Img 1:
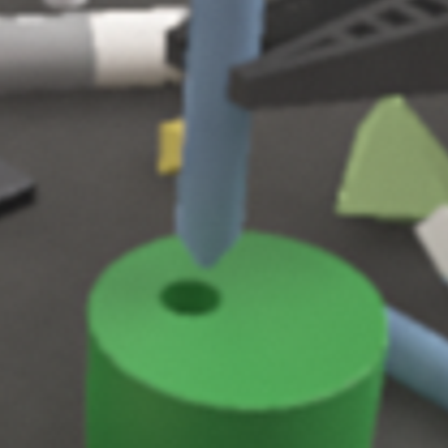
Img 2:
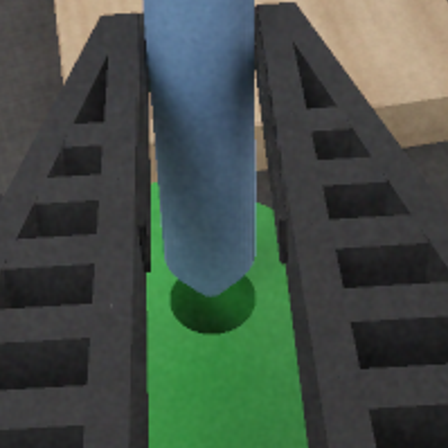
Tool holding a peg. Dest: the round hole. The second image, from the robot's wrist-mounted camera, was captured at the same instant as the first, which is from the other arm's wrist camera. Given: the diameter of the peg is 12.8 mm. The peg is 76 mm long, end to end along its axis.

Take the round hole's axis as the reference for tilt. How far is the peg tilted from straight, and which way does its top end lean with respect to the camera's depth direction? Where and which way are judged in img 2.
2 degrees, top end toward the camera

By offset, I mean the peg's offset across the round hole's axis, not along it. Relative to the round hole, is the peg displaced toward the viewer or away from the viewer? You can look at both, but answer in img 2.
Toward the viewer
